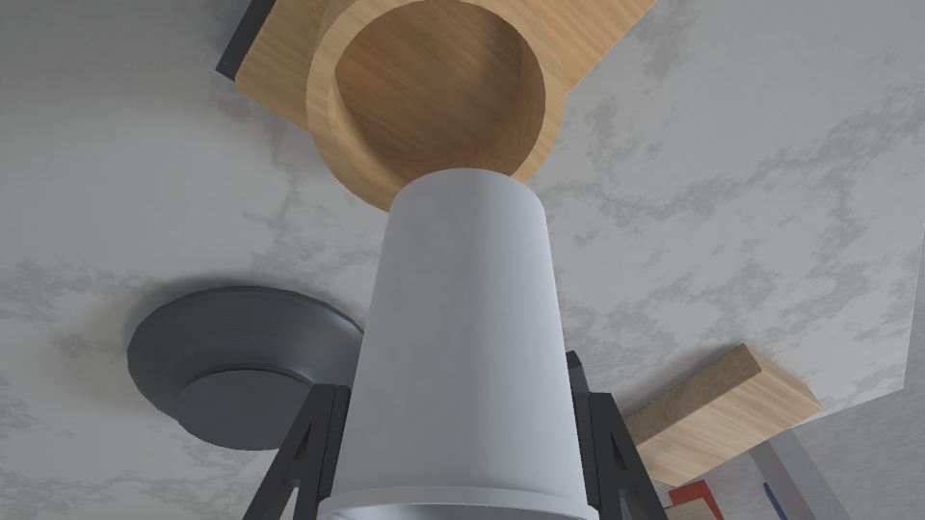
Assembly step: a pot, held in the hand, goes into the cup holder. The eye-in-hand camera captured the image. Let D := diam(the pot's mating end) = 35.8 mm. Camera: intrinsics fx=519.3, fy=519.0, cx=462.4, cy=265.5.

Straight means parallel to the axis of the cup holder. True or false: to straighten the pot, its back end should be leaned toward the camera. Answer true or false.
true

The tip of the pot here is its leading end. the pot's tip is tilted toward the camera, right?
yes

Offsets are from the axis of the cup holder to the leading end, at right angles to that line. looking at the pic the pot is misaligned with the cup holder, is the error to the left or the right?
to the right

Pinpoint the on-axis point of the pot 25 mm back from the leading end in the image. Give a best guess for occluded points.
[464, 319]

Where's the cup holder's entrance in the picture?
[439, 116]

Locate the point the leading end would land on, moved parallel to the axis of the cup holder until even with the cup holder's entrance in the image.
[460, 192]

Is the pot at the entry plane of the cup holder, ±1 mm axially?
No

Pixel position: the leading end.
[466, 223]

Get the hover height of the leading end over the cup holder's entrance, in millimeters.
13

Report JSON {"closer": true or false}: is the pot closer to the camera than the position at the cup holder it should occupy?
{"closer": false}

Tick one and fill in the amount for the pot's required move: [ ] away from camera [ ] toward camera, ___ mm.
Toward camera, 21 mm

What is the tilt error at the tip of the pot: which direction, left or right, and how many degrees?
Right, 10.9°

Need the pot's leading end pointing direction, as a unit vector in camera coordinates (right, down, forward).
[0.03, -0.83, 0.56]
